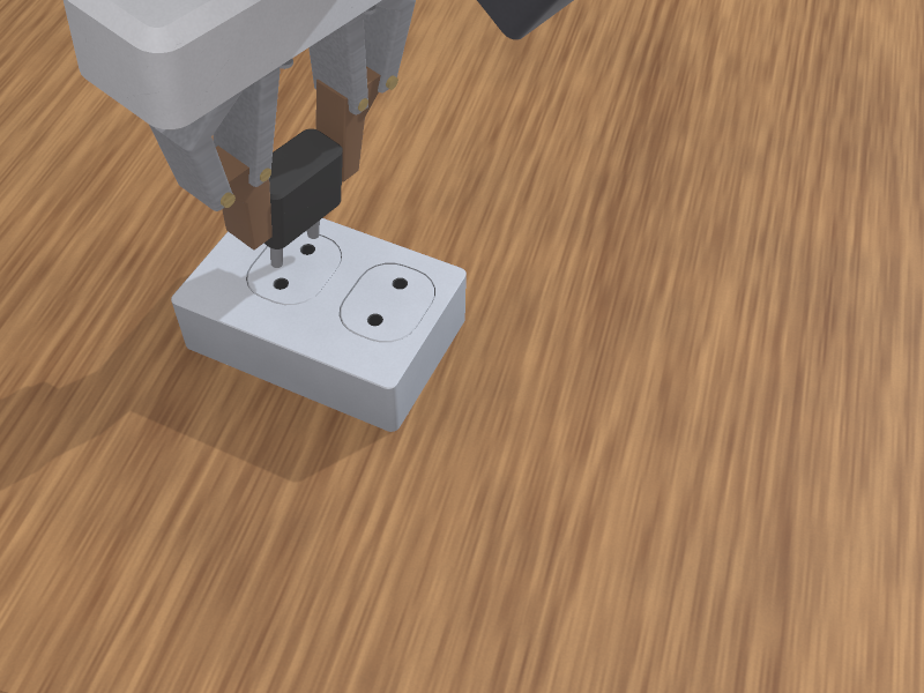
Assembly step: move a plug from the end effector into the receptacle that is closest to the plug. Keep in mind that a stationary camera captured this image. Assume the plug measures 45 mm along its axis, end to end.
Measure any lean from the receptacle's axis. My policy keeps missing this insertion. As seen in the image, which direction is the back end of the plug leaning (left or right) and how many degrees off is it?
Right, 5.3 degrees
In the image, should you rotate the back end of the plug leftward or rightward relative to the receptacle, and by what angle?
Leftward, 5.3°
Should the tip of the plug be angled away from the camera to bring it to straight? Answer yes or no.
no
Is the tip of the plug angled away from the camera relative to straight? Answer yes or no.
yes
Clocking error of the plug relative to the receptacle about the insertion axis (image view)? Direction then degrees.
CW 12.7 deg
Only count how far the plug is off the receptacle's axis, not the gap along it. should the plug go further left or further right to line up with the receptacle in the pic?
further left
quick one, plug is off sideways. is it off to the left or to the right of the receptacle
to the right
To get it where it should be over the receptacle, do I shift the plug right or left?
left
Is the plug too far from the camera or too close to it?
Too far from the camera, by 1 mm.
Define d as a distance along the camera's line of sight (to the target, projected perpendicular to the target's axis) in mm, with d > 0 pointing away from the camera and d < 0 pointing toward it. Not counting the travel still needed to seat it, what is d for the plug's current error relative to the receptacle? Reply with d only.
1
